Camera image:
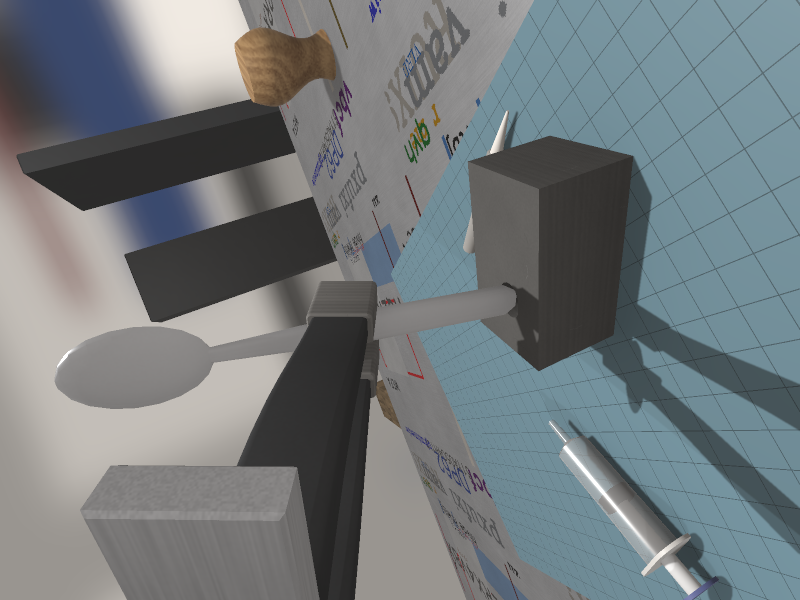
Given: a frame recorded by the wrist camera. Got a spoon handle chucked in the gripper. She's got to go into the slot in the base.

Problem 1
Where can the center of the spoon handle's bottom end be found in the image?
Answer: (512, 298)
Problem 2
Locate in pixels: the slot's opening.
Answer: (509, 300)
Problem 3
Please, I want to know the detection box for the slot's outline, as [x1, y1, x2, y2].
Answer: [501, 282, 518, 317]
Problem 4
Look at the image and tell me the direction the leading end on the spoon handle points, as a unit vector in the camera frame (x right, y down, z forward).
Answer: [0.95, -0.17, 0.27]
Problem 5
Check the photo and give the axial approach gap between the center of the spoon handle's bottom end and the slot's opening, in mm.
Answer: 0.8 mm
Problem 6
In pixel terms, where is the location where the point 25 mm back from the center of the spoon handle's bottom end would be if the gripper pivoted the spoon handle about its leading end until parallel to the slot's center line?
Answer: (454, 322)
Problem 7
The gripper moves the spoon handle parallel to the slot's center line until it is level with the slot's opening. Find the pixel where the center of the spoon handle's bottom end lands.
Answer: (514, 297)
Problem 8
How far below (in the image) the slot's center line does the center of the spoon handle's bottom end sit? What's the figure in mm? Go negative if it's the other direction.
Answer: -0.2
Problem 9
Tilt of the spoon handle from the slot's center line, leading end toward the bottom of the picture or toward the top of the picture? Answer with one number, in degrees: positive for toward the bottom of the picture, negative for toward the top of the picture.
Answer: 11
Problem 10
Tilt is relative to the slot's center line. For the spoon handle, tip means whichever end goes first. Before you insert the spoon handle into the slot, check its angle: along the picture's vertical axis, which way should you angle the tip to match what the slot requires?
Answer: Up
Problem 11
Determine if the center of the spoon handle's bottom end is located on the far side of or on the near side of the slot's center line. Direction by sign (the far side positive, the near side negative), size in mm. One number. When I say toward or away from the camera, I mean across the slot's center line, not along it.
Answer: -4.4
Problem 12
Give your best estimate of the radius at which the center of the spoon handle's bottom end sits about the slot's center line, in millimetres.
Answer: 4.4 mm
